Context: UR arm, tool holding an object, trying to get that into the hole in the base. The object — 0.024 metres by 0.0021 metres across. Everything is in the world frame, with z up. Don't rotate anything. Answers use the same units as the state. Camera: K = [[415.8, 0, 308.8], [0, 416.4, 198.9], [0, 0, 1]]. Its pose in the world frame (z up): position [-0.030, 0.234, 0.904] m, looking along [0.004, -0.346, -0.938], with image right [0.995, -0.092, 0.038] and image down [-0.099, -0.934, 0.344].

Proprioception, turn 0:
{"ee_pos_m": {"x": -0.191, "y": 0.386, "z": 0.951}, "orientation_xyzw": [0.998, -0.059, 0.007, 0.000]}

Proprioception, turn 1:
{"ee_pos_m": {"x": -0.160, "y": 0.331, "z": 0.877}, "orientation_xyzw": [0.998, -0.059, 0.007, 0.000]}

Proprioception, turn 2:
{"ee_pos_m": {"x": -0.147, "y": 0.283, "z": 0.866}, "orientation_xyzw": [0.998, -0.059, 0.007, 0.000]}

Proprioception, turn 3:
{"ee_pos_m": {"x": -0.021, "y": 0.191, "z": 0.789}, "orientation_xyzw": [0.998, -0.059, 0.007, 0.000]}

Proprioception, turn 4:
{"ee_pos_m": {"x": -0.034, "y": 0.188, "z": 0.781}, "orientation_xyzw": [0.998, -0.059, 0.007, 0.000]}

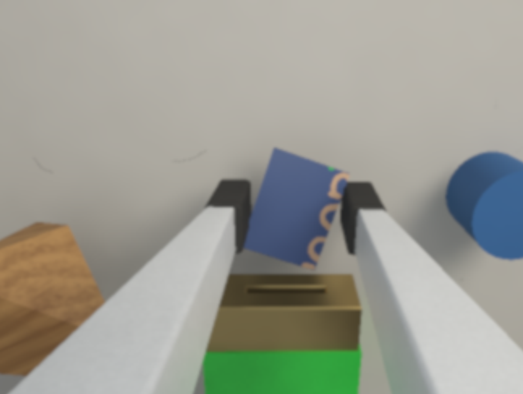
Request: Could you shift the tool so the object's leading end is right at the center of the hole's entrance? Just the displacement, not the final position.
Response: {"x": 0.001, "y": -0.012, "z": -0.002}
